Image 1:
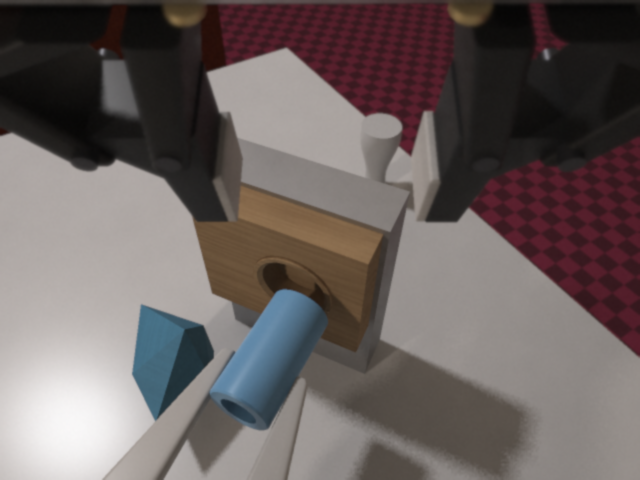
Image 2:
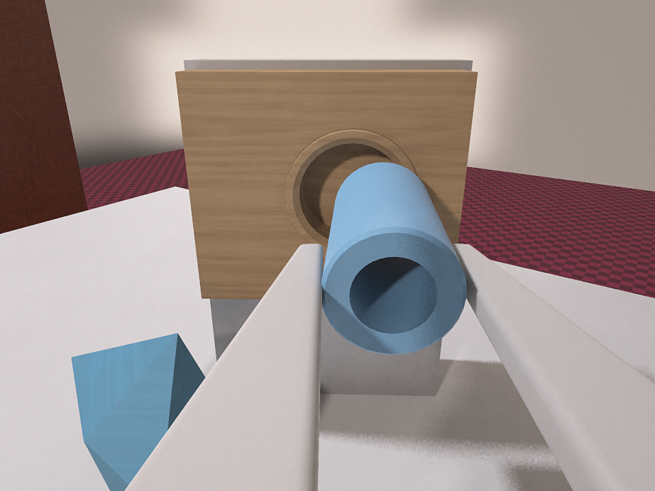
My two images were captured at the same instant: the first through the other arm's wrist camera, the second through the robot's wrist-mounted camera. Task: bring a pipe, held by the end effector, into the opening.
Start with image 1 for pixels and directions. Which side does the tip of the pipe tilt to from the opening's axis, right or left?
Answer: right

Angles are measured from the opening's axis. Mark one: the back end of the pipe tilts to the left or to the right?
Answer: left

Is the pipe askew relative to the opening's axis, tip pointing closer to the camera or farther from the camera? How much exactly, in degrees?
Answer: closer, 1°

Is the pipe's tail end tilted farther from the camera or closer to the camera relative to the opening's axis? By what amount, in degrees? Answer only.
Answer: farther, 1°
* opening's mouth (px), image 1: [291, 289]
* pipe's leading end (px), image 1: [300, 310]
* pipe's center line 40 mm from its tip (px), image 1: [250, 391]
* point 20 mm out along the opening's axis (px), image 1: [269, 326]
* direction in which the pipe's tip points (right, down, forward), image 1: [0.45, -0.68, 0.58]
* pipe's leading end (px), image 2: [381, 209]
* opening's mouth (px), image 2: [351, 197]
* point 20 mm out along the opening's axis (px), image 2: [353, 221]
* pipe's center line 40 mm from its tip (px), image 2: [390, 274]
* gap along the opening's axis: 7.2 mm
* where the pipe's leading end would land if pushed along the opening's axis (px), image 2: [379, 201]
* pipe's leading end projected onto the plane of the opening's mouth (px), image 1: [308, 297]

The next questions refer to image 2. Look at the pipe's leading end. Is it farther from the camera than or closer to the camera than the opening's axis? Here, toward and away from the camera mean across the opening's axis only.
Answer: farther

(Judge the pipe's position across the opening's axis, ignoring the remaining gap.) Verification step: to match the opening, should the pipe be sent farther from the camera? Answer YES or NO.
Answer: NO
